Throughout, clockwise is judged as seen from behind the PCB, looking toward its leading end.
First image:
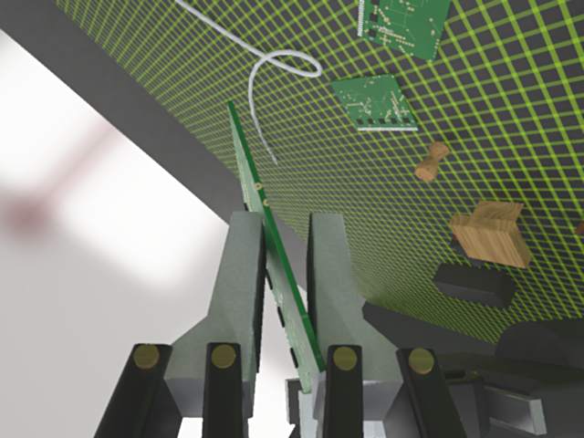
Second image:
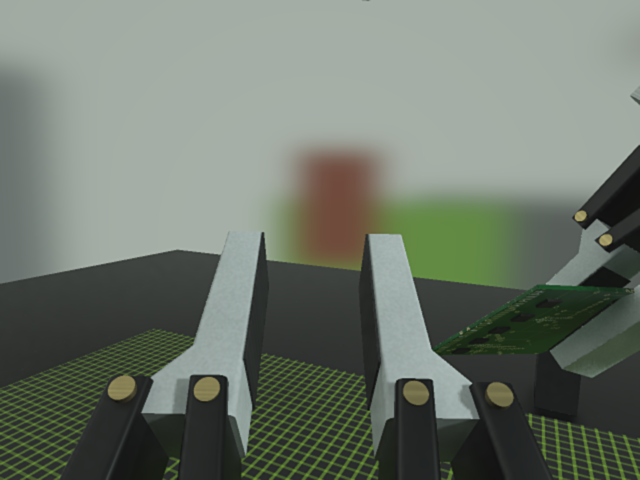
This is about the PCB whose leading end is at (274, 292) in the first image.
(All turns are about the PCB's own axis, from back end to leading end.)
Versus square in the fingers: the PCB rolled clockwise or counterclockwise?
counterclockwise
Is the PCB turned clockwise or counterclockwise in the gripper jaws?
counterclockwise
